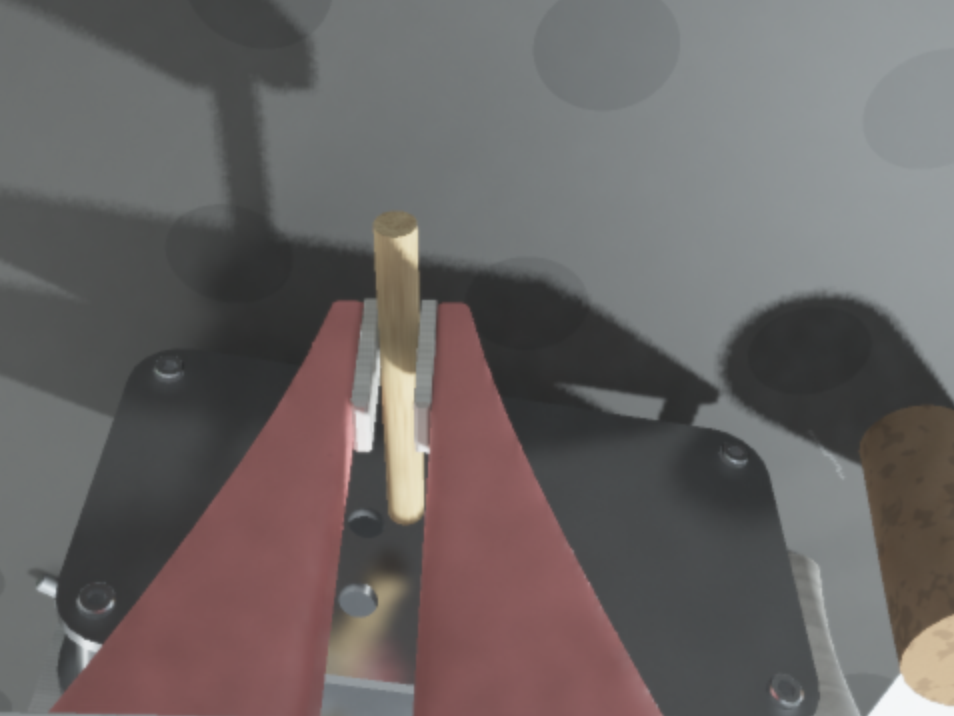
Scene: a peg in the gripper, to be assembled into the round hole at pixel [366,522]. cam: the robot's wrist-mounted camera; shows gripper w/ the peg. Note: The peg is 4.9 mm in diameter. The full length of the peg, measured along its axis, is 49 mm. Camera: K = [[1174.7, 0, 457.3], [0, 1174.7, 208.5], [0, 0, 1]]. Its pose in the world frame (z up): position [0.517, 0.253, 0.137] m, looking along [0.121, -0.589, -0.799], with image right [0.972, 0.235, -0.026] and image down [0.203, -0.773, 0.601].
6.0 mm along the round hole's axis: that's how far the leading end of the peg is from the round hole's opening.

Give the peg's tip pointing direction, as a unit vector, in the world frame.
[0.23, -0.97, 0.00]
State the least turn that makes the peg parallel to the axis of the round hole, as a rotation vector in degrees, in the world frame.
[0, 0, -11]
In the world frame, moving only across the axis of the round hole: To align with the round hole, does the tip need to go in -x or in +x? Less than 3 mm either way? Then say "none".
-x
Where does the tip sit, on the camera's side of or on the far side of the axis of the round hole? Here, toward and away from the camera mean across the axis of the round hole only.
Camera's side
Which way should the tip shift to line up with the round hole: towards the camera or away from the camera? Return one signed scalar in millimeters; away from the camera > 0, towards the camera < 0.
1.1
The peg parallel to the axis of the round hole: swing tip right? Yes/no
No
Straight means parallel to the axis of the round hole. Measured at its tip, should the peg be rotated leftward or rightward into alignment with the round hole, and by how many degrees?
Leftward, 11°
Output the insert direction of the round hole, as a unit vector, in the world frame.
[0.05, -1.00, 0.00]
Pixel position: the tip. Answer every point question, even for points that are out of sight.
(406, 510)
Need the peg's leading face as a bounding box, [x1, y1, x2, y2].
[388, 495, 424, 524]
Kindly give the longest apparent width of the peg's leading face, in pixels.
36 px
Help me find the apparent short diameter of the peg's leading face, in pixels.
29 px
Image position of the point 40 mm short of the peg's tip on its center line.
(397, 283)
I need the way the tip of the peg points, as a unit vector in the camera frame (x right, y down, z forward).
[0.00, 0.80, 0.60]
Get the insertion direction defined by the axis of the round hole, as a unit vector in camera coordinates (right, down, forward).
[-0.19, 0.78, 0.59]
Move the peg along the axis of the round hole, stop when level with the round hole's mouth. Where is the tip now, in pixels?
(399, 537)
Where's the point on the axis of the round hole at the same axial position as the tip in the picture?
(373, 495)
